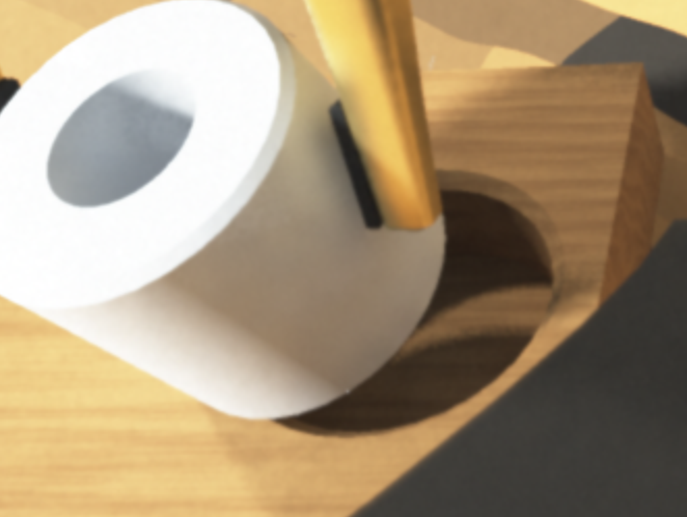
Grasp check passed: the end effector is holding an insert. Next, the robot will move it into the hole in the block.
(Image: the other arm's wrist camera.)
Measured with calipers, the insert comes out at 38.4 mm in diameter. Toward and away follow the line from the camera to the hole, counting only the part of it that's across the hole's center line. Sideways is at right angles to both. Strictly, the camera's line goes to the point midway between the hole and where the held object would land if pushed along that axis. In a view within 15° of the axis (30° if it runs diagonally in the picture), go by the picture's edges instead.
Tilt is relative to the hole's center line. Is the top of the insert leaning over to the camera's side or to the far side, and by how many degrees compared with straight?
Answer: To the camera's side, 4 degrees.

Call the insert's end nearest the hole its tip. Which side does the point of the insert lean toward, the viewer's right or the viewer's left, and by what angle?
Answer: The viewer's right, 14°

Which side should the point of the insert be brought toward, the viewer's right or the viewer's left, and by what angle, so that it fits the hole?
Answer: The viewer's left, 14°

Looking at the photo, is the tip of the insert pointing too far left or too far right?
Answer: It's pointing too far right.

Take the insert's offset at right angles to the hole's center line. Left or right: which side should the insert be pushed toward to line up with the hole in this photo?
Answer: right

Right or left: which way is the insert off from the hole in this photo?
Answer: It's off to the left.

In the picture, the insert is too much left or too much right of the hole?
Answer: Too much left
